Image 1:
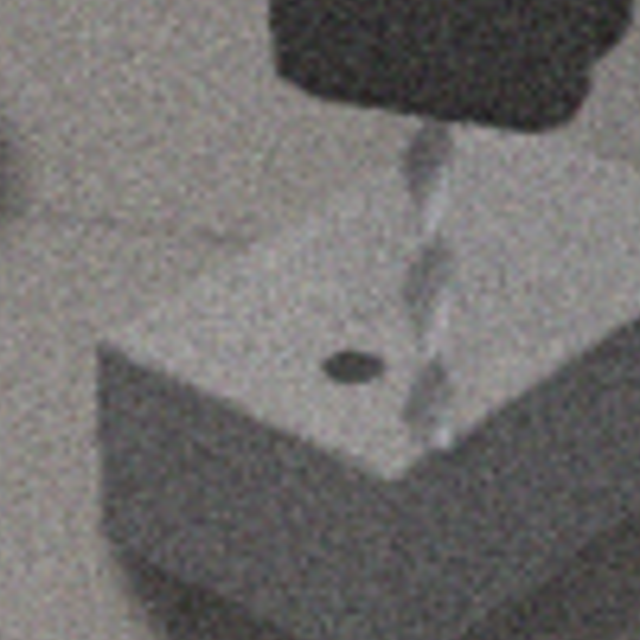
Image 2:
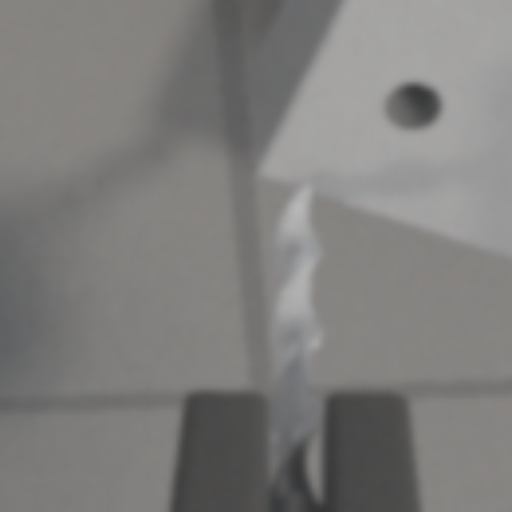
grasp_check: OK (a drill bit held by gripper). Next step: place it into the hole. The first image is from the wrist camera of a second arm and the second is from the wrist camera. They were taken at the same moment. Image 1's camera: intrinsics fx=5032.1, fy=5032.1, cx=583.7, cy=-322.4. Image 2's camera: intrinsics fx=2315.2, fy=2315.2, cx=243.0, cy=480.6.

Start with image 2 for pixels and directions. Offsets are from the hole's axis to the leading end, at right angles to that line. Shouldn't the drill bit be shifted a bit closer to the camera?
Yes
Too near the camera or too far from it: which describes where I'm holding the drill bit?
Too far from it.
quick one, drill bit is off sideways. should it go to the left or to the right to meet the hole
to the right
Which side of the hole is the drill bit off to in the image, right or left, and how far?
Left, 8.0 mm
